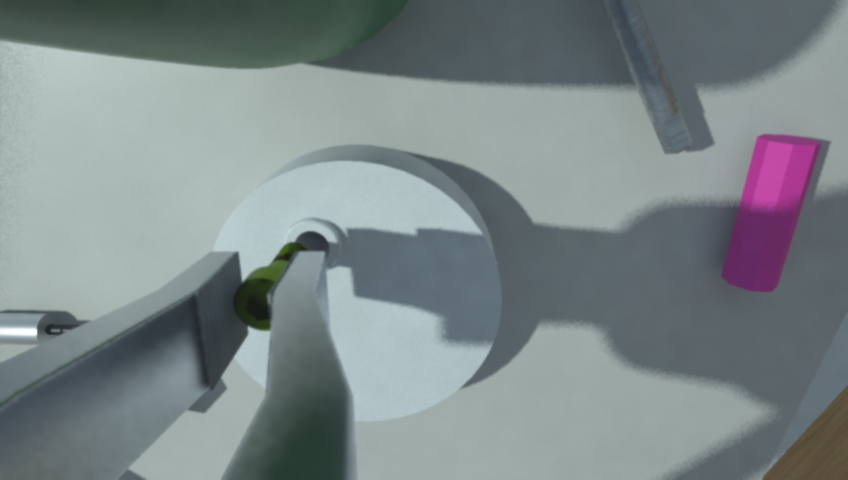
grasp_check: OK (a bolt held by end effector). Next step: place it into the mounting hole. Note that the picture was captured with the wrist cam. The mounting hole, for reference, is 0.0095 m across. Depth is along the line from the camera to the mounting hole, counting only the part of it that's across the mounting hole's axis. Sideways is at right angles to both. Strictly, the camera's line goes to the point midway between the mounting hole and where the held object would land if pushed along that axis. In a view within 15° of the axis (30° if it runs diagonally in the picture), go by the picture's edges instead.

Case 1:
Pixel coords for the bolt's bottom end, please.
[295, 255]

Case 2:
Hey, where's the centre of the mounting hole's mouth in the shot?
[312, 247]

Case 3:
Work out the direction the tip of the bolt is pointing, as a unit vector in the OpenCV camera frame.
[0.00, -0.33, 0.94]

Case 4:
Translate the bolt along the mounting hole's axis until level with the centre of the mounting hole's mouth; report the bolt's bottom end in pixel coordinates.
[298, 249]

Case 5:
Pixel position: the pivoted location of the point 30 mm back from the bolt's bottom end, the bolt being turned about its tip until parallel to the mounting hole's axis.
[260, 312]

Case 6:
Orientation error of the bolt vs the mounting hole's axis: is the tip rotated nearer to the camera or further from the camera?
further

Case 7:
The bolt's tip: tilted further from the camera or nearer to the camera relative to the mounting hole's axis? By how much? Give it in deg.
further, 4°

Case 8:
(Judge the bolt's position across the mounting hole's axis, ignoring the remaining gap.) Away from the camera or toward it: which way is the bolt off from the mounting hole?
away
